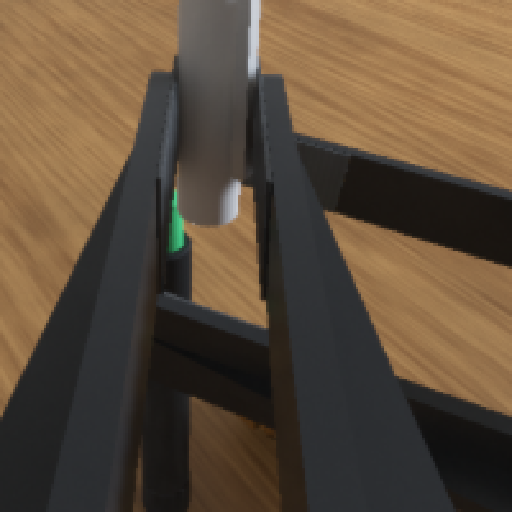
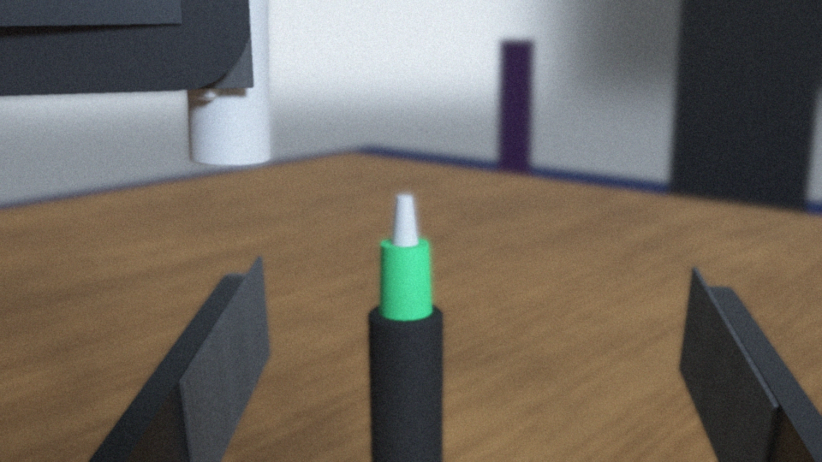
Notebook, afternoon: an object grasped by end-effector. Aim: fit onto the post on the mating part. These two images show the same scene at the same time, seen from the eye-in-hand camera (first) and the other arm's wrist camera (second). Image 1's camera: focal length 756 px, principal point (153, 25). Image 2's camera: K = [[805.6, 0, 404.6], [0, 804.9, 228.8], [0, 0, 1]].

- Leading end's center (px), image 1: (207, 210)
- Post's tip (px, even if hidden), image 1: (164, 168)
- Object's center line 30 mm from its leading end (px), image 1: (210, 62)
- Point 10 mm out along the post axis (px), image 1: (163, 129)
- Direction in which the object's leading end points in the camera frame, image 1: [0.00, 0.94, 0.34]
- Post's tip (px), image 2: (404, 196)
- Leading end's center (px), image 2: (230, 160)
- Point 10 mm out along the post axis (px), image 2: (403, 134)
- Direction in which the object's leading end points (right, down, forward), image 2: [-0.03, 0.97, 0.24]
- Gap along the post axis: 8 mm
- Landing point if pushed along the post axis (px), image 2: (234, 218)
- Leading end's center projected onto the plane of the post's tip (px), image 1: (206, 247)
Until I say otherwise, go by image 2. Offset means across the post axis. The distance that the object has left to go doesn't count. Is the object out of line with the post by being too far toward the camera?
Yes
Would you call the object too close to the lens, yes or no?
Yes
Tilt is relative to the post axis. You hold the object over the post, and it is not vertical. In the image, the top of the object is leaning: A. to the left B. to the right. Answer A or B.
B
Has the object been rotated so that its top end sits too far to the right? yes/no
yes
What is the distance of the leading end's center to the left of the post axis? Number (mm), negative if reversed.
26
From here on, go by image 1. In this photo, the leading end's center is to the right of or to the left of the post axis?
Right
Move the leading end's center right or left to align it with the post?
Left
